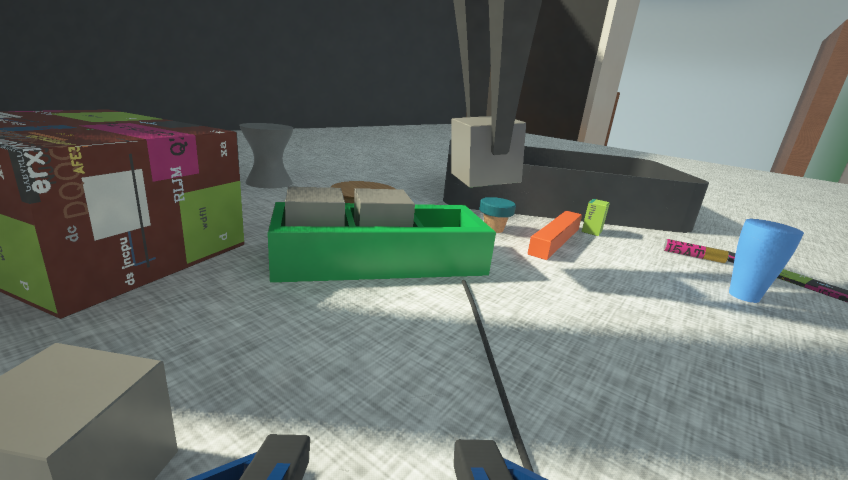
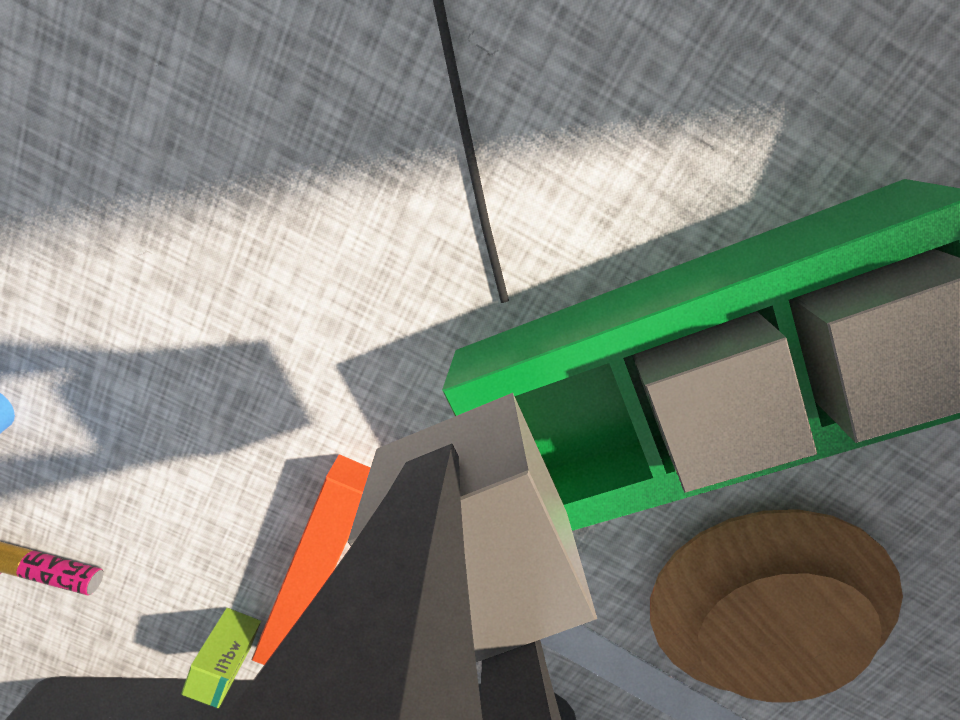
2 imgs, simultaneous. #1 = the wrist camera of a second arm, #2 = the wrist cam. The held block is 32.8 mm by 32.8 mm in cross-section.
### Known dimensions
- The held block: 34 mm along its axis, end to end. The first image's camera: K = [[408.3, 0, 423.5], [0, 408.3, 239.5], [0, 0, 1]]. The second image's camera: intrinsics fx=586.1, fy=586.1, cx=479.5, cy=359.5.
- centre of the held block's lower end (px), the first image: (485, 177)
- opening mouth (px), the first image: (444, 217)
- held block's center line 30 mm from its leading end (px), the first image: (486, 128)
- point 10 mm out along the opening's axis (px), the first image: (445, 202)
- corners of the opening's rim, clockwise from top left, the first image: (410, 208), (461, 209), (481, 226), (424, 226)
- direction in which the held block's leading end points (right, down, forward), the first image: [0.02, 0.91, 0.41]
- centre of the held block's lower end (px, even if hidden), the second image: (473, 480)
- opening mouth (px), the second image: (566, 444)
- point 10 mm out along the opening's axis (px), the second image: (568, 463)
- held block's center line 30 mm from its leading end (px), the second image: (475, 566)
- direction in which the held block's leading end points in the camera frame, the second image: [-0.02, -0.32, 0.95]
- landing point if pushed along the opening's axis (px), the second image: (484, 415)
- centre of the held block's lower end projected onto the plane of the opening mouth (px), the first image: (477, 225)
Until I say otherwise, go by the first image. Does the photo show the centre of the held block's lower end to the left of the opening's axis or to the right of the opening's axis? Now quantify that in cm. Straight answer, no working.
right, 2.26 cm
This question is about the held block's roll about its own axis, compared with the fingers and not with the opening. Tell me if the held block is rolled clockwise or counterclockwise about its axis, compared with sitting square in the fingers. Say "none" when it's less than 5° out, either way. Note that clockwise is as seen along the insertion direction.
none
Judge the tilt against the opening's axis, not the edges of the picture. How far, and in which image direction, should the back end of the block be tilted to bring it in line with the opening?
6.3° to the right
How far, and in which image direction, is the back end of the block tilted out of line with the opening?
6.3° to the left
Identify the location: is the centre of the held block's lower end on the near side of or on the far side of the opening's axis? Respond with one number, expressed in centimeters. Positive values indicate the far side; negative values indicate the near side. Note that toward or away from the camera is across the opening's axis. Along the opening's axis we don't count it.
-0.86
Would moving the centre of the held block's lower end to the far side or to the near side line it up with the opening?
far side
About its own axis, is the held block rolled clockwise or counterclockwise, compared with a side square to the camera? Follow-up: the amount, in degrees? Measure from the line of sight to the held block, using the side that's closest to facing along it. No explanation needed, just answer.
counterclockwise, 23.0°
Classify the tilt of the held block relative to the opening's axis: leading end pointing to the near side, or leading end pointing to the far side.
far side
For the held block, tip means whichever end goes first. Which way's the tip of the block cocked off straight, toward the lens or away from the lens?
Away
